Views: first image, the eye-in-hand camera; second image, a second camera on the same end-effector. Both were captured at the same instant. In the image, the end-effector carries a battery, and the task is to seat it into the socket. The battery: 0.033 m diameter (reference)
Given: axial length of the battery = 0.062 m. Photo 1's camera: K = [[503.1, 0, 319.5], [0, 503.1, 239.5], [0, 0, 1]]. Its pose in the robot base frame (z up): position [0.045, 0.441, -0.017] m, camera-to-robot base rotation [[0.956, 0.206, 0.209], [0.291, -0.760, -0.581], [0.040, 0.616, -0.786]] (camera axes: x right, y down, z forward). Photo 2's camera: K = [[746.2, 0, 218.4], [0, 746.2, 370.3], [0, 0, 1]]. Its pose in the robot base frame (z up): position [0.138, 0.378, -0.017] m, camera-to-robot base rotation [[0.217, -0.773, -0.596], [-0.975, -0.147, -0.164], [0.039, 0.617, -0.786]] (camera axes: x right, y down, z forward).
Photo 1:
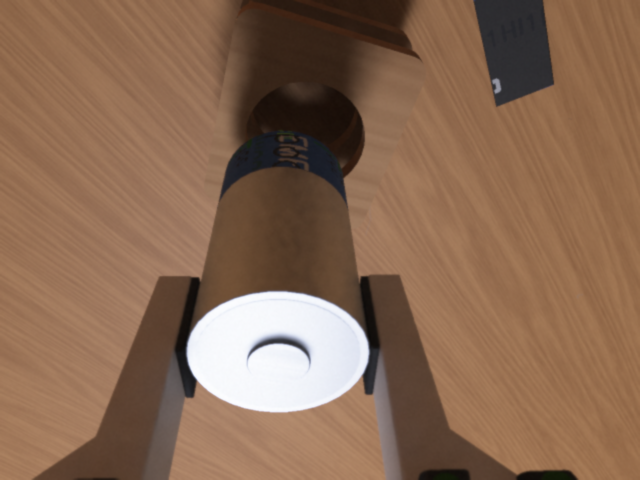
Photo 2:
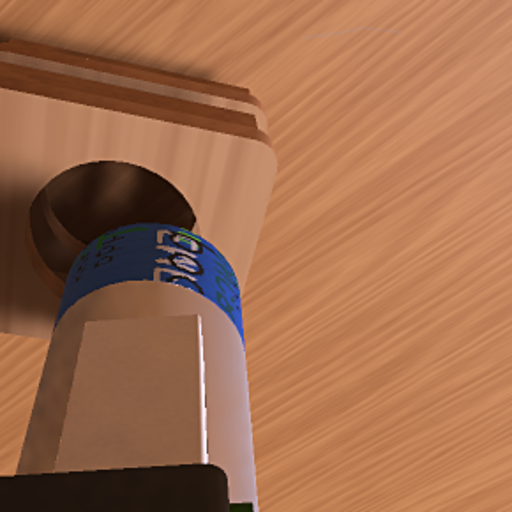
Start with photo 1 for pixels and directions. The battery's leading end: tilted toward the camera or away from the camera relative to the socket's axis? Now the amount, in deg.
Away, 1°
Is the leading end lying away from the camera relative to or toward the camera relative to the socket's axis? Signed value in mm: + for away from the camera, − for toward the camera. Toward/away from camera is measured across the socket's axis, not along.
7.5
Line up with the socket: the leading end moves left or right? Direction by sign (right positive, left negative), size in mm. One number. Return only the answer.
5.9
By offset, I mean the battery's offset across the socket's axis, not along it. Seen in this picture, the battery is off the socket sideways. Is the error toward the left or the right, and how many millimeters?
Toward the left, 5.9 mm
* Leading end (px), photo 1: (284, 185)
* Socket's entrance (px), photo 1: (305, 140)
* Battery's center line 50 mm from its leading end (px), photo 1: (280, 315)
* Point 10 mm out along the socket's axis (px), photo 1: (306, 157)
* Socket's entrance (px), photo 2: (113, 244)
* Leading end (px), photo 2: (153, 301)
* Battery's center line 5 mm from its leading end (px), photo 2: (152, 315)
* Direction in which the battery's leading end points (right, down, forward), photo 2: [-0.02, -0.62, 0.79]
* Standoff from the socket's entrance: 12.1 mm
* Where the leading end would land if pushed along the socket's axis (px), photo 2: (155, 268)
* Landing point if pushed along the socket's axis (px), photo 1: (285, 163)
